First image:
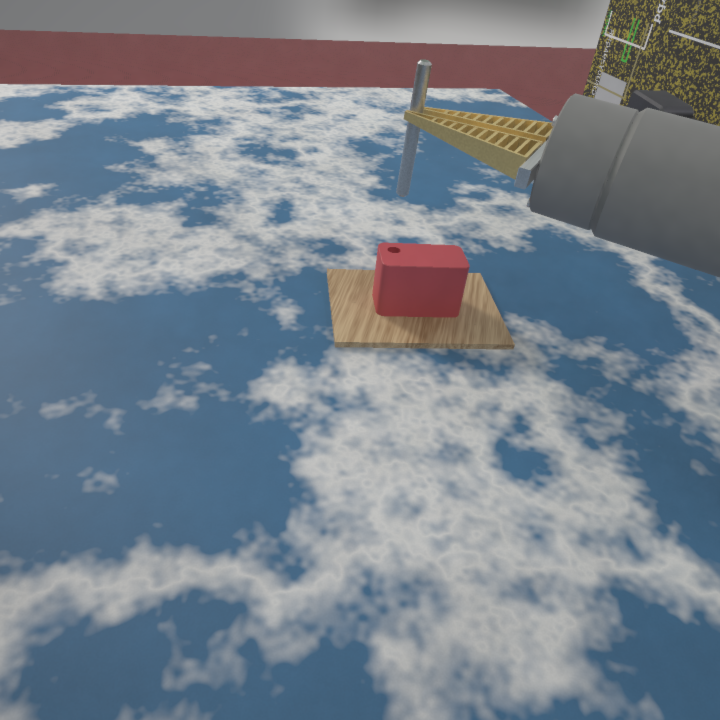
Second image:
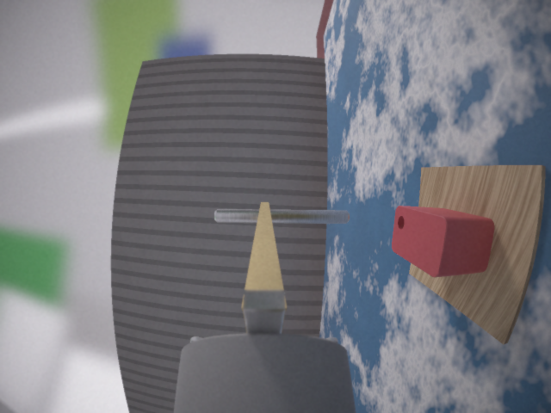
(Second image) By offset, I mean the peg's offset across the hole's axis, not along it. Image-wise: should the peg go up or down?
Down

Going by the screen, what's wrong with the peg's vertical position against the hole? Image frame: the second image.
It's high

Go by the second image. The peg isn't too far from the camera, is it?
No, it isn't.

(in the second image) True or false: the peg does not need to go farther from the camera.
False

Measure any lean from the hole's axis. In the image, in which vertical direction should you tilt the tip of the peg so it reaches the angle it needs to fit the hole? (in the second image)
Down

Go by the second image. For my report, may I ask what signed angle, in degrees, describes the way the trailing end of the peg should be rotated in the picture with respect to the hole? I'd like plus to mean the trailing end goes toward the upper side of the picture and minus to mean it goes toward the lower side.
+2.0°

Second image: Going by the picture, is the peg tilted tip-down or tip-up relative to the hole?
tip-up
